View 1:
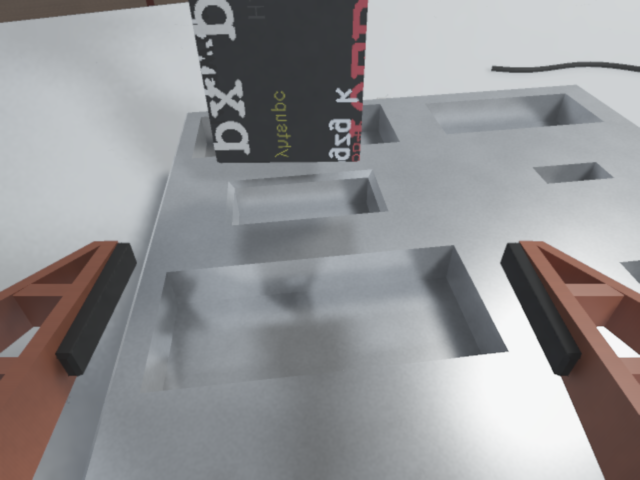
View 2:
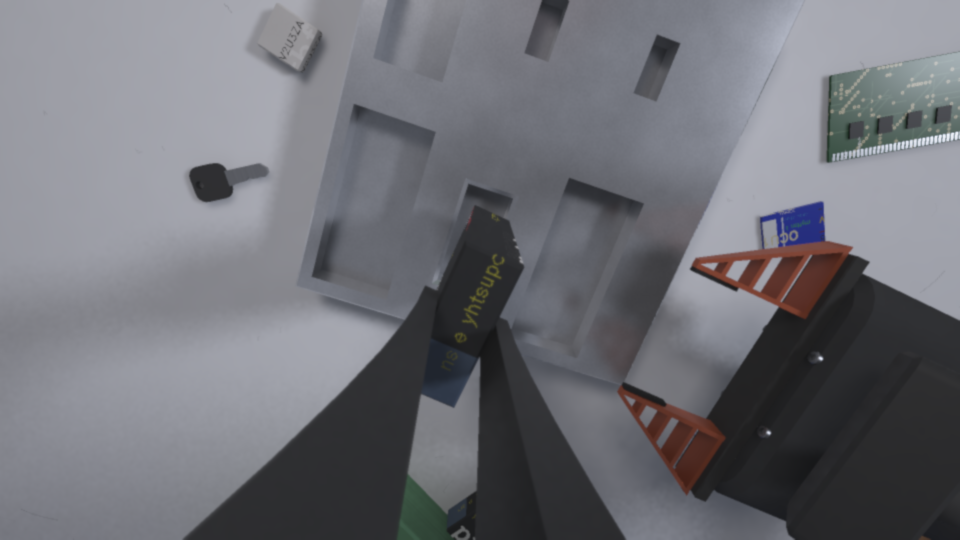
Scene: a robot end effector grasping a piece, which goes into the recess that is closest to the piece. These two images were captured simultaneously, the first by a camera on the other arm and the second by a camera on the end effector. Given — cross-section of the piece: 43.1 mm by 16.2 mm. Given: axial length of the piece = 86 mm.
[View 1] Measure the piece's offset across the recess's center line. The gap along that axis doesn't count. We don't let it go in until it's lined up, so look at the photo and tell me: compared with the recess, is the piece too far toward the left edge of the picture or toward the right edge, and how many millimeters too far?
Toward the left edge, 4 mm
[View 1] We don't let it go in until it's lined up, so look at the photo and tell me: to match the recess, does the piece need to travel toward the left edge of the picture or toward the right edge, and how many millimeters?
Toward the right edge, 4 mm
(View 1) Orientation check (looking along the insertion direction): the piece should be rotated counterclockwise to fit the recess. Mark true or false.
True
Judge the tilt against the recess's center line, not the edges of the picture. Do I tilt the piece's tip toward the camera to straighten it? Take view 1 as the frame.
No.
